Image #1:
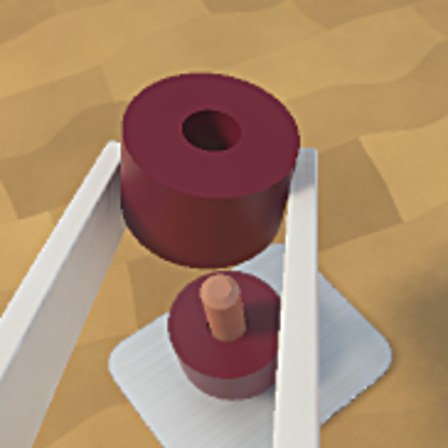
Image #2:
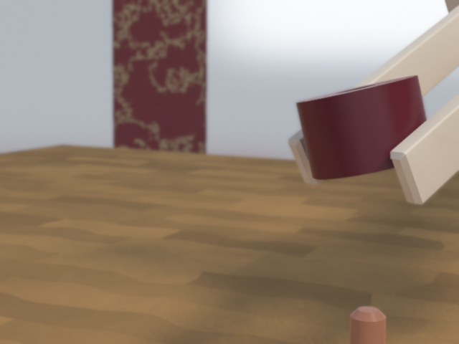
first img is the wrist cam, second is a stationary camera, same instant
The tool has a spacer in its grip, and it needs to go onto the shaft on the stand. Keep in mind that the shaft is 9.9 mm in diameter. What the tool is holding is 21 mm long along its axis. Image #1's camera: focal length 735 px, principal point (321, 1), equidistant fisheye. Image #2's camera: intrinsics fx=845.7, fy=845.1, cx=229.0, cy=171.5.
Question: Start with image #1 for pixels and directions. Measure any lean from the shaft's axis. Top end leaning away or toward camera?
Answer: away

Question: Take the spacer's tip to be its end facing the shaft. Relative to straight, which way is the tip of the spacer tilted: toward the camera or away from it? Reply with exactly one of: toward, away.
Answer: toward
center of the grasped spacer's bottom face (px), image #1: (201, 204)
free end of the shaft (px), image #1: (219, 288)
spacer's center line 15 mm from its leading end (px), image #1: (208, 153)
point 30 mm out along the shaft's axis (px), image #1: (206, 229)
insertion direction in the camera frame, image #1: [-0.02, 0.74, 0.67]
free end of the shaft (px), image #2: (368, 309)
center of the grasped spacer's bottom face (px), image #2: (372, 165)
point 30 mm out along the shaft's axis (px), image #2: (371, 203)
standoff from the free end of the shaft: 40.5 mm
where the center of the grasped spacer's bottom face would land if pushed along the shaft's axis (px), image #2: (367, 309)
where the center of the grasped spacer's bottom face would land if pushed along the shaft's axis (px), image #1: (220, 288)

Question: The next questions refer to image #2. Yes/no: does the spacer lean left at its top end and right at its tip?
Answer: yes
